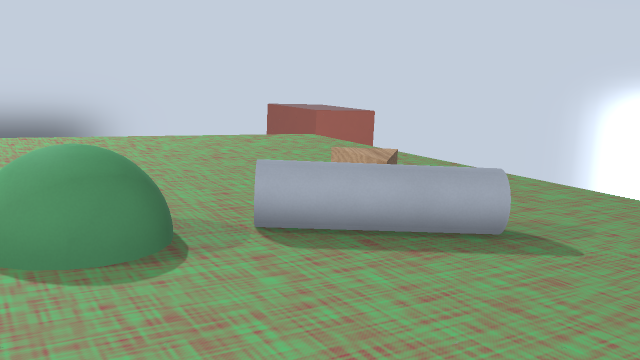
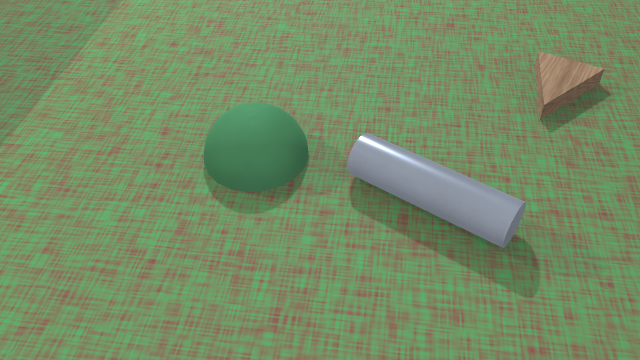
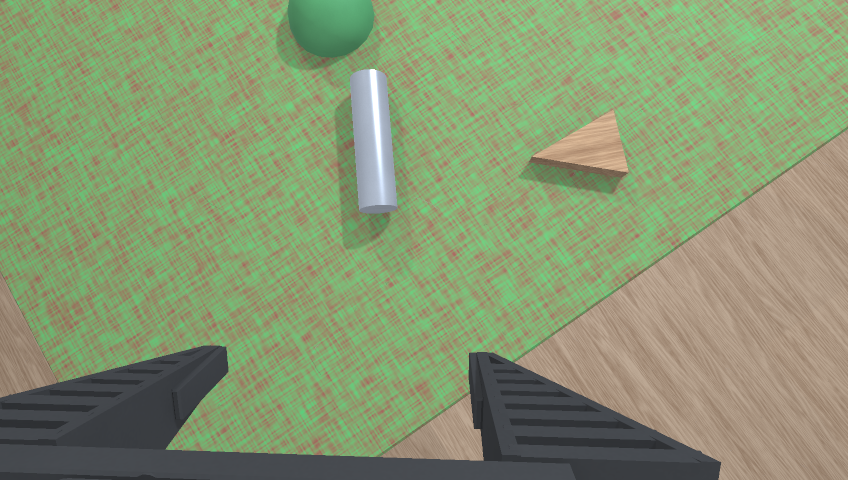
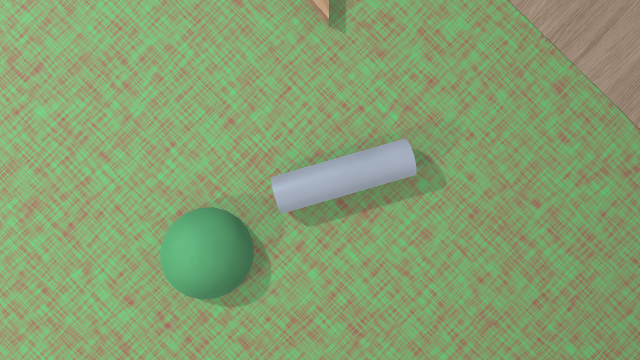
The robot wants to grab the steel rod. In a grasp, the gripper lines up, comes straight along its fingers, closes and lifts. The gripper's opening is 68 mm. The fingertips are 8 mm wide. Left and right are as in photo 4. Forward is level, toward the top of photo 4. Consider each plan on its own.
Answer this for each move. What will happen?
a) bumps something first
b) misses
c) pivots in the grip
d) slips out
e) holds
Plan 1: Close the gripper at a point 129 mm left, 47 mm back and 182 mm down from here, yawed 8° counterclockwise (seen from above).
e
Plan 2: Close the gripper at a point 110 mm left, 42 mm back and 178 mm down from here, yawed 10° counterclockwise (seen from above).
e
